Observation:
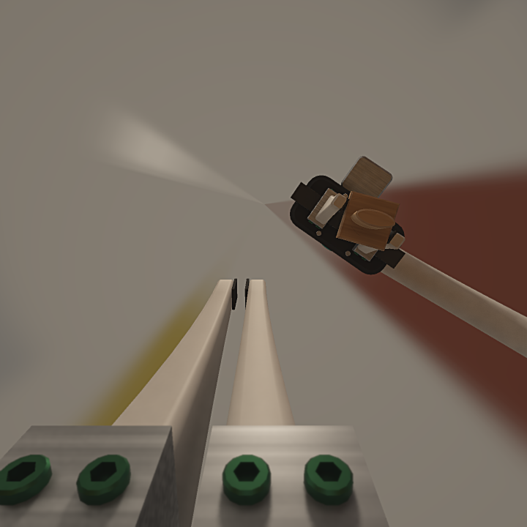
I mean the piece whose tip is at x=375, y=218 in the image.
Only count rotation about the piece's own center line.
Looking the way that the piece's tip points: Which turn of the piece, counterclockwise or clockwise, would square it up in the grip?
Counterclockwise
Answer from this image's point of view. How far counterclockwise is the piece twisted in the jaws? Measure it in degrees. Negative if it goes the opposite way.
18
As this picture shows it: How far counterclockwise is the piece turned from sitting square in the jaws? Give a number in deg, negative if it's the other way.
18
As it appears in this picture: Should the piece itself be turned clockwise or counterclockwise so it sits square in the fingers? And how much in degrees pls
Clockwise, 18°
